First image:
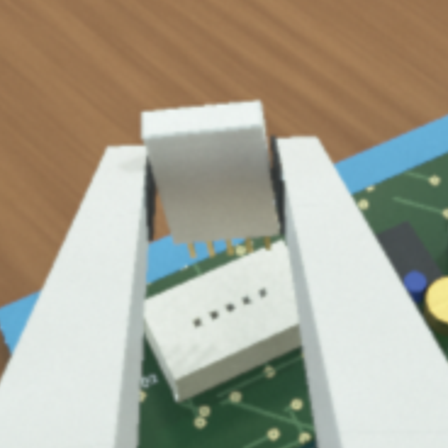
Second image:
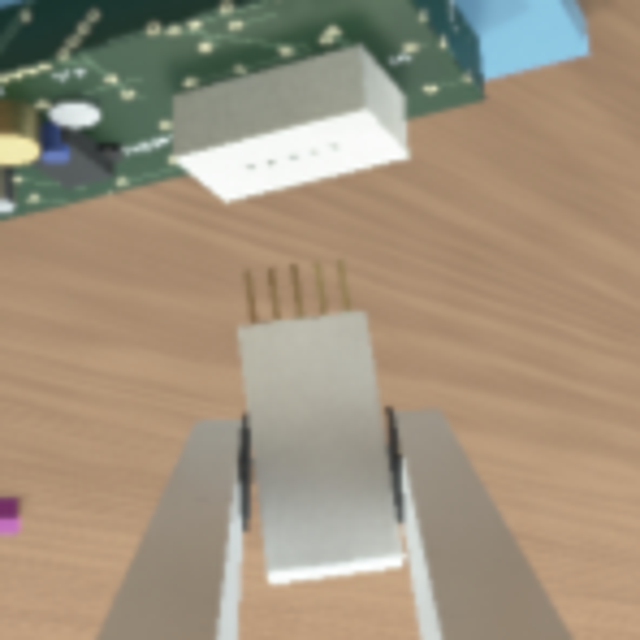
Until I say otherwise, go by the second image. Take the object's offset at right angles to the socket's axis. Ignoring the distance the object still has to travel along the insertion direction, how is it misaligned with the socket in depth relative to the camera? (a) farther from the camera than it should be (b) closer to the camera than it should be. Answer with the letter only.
a

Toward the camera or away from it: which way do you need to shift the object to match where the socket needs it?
Toward

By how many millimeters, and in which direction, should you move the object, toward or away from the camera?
2 mm toward the camera

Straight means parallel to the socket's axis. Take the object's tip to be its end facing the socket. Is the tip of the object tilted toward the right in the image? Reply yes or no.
no

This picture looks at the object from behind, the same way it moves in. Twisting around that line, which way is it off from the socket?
Clockwise.

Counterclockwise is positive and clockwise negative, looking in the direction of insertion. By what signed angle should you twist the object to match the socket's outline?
+23°

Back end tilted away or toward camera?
toward

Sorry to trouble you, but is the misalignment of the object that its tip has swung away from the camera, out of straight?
Yes
